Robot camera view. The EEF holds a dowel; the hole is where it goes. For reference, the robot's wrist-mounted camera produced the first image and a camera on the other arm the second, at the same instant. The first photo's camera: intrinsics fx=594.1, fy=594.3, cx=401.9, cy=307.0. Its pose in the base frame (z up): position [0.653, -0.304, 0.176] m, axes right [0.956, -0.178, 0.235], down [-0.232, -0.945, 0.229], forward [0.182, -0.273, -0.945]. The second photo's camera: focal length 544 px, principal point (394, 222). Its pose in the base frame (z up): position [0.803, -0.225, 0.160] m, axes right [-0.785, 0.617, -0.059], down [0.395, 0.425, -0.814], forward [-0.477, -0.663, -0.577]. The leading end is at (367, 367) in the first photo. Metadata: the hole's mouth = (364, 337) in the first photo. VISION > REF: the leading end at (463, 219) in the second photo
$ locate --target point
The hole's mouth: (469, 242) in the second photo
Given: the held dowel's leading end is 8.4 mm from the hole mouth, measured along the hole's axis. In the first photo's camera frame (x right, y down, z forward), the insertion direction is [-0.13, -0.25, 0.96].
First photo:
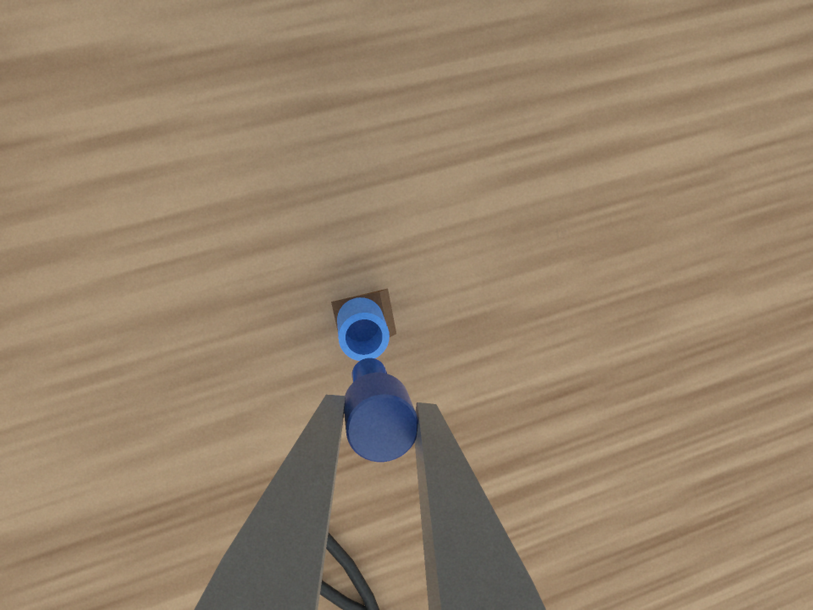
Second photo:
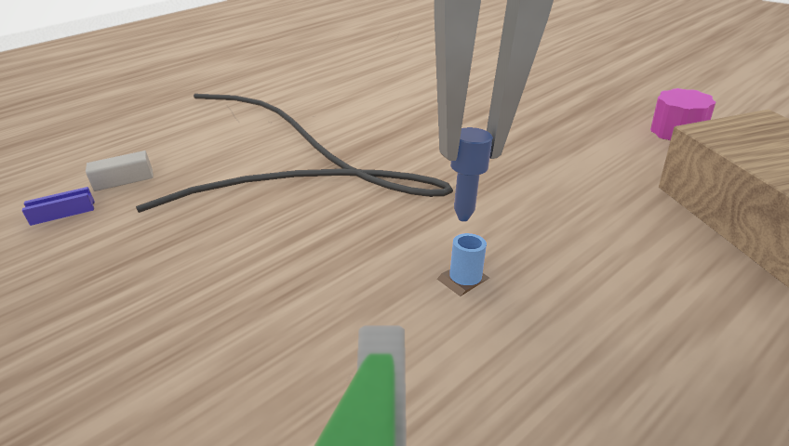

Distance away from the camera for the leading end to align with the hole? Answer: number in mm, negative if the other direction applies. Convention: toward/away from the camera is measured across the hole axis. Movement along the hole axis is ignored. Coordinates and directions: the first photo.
-5.8
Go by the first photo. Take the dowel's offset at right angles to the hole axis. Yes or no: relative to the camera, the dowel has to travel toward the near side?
Yes
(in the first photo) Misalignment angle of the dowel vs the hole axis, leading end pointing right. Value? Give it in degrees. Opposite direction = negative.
-0.9
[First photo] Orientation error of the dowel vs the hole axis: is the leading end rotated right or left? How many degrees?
left, 0.9°
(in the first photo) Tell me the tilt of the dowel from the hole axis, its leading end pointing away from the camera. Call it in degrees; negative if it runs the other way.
1.1
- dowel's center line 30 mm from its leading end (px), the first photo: (378, 412)
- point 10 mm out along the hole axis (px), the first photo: (366, 348)
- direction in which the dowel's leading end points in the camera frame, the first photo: [-0.14, -0.23, 0.96]
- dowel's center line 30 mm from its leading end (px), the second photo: (470, 154)
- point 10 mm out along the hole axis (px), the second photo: (472, 222)
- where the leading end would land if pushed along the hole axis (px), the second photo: (461, 235)
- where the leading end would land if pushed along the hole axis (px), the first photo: (365, 357)
